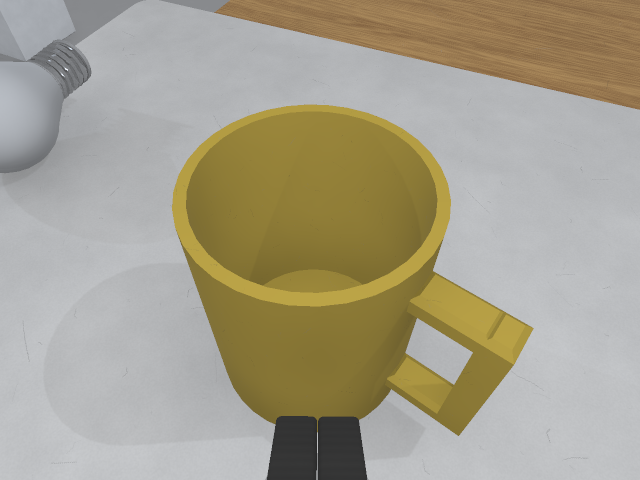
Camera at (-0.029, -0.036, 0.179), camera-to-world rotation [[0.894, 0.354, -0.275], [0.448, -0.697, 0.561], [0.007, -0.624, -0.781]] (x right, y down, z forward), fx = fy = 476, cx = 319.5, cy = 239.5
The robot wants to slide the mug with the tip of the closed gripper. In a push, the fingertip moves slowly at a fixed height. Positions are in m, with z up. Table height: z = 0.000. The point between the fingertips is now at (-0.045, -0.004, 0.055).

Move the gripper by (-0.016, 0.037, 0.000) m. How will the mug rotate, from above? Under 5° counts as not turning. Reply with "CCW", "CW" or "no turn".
no turn

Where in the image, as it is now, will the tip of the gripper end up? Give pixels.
(326, 297)

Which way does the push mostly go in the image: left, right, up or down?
up

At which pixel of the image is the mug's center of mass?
(327, 299)

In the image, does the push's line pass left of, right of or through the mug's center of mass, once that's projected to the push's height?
Through it
